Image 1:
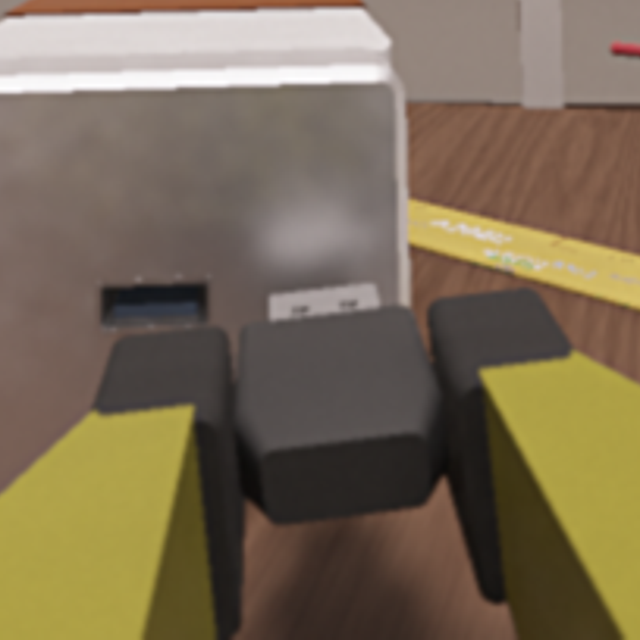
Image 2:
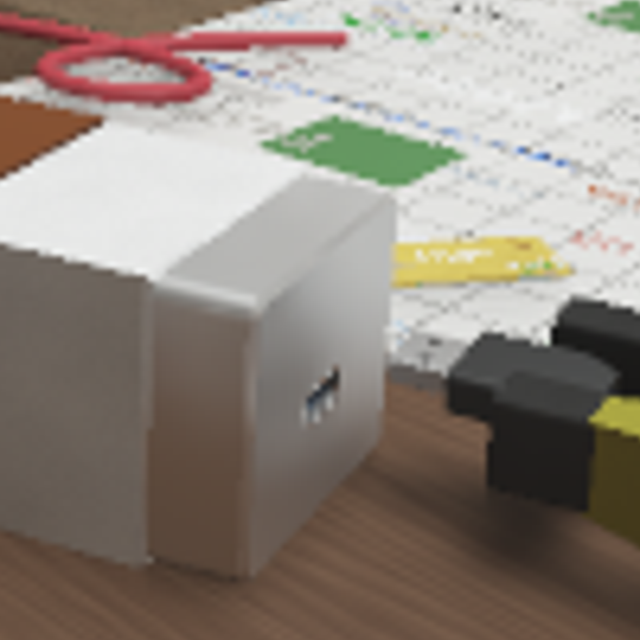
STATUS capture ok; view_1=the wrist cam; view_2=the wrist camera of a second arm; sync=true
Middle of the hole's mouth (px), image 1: (154, 305)
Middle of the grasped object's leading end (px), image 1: (324, 308)
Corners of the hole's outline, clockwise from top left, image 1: (100, 286), (208, 281), (208, 324), (101, 329)
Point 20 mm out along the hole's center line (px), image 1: (139, 377)
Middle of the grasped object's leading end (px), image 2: (399, 354)
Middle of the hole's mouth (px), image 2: (322, 395)
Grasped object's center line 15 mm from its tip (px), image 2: (480, 374)
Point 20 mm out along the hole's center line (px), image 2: (435, 423)
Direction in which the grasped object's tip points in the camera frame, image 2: [-0.92, -0.22, 0.33]
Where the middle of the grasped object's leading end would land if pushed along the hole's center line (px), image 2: (368, 346)
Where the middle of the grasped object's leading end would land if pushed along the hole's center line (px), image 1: (320, 290)
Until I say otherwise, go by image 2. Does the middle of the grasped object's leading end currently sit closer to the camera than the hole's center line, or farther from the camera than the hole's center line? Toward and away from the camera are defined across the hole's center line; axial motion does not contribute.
Farther
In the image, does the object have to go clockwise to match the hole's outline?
Yes.
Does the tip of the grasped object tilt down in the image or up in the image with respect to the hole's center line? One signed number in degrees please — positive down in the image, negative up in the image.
-1
